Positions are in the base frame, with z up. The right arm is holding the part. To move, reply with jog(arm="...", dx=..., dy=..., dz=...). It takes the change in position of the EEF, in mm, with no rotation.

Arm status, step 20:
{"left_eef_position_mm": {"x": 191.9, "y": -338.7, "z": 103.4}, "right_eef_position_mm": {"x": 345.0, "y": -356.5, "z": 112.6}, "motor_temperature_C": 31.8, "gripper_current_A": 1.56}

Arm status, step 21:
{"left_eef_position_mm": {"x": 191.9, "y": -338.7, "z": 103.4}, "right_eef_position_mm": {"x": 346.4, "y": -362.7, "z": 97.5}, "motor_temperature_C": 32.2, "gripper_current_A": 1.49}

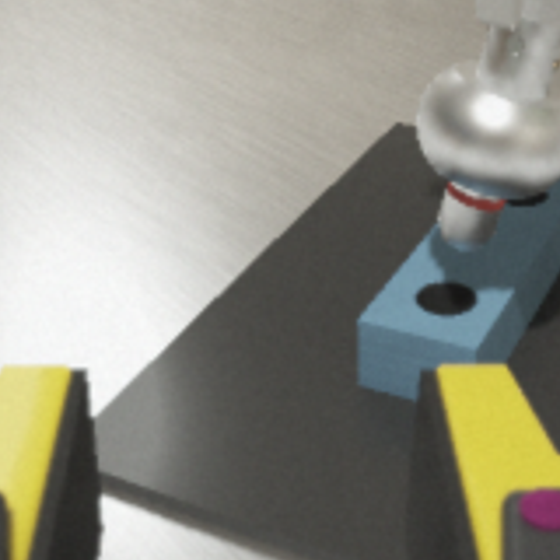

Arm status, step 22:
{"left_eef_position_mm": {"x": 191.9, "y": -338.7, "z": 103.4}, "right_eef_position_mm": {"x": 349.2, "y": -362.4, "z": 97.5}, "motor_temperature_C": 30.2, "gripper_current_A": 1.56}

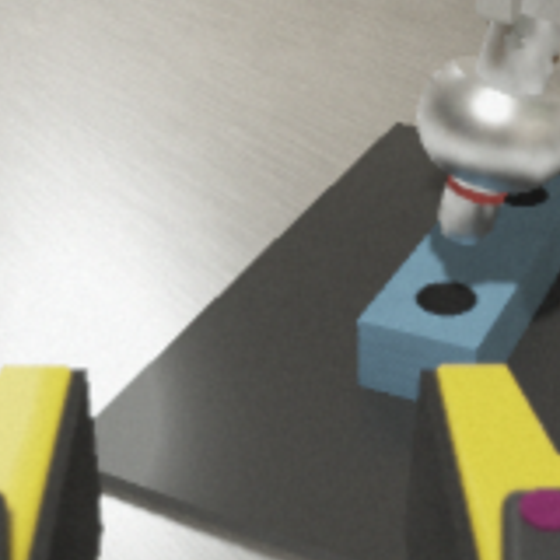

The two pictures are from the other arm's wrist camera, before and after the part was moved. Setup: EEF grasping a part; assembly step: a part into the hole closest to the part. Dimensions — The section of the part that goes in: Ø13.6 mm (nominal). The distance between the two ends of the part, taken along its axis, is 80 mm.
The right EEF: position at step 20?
{"x": 345.0, "y": -356.5, "z": 112.6}
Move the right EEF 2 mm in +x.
jog(arm="right", dx=2.0, dy=0.0, dz=0.0)
